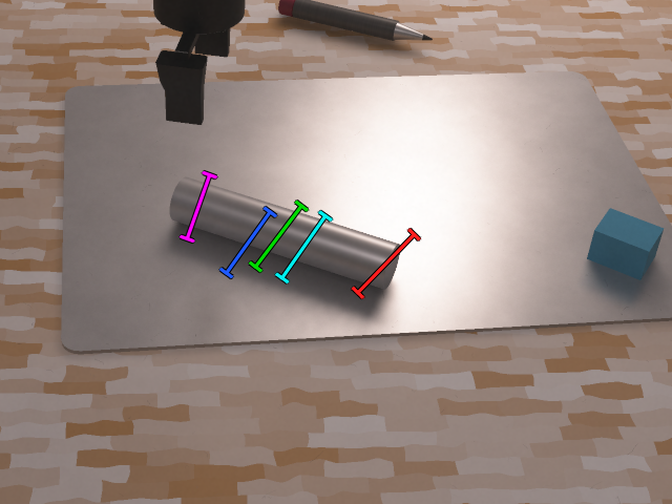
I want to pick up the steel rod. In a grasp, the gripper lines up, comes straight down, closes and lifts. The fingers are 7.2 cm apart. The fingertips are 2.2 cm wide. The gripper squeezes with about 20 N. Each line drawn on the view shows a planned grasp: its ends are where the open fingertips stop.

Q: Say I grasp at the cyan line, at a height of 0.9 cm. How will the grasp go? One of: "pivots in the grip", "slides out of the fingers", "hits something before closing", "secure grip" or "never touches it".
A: secure grip
